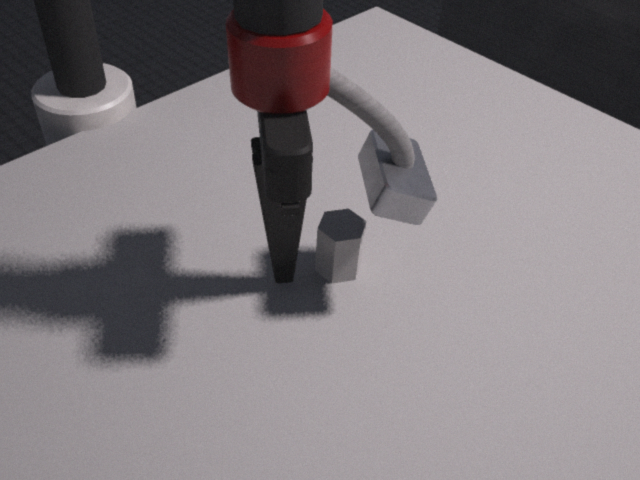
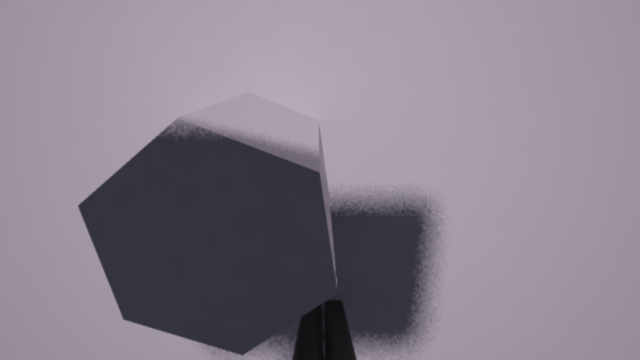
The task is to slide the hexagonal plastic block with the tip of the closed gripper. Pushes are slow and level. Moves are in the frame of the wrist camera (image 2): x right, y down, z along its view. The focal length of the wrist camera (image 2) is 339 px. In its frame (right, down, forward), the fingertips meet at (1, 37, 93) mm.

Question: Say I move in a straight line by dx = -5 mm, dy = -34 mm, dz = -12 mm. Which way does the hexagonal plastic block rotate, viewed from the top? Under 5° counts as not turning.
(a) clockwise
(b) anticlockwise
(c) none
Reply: b

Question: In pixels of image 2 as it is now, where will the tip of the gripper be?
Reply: (304, 192)

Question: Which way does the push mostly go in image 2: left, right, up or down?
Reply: up

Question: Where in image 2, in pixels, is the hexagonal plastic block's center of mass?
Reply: (246, 194)

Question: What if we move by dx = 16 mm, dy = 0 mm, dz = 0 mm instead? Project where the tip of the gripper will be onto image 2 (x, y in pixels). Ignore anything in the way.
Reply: (381, 315)

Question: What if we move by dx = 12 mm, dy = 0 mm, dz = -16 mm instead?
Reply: (375, 343)
